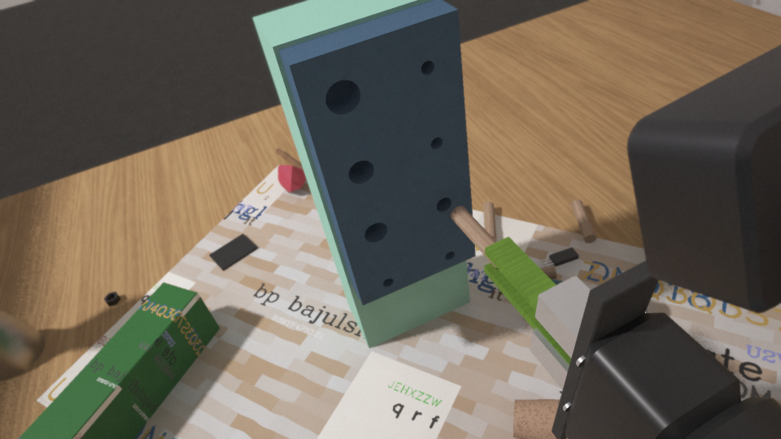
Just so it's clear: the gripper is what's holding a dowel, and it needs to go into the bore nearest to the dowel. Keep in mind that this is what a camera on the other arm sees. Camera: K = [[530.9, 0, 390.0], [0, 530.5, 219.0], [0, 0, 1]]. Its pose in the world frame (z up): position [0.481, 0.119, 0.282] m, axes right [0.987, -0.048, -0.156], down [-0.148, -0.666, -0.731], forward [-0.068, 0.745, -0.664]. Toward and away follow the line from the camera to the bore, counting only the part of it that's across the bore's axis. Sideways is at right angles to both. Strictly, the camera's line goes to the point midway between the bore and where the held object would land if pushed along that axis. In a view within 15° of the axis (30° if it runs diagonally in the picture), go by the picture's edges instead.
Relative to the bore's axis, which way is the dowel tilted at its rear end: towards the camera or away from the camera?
away
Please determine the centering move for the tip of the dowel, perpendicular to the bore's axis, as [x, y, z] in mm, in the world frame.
[-2.7, -1.0, 0.1]
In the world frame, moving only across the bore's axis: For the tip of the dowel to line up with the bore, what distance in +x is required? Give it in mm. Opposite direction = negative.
-2.7
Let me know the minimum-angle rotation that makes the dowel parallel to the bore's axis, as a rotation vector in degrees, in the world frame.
[-4, -1, -4]
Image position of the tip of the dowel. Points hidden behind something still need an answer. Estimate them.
(457, 212)
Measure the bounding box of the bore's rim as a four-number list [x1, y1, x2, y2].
[436, 197, 451, 211]
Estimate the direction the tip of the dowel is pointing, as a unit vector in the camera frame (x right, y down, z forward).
[-0.46, -0.60, 0.66]
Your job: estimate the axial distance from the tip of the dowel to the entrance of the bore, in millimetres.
8.9 mm
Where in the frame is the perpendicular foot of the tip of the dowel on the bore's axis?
(452, 214)
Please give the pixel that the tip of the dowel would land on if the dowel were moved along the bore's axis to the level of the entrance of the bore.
(449, 202)
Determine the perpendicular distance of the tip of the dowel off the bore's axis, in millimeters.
2.9 mm
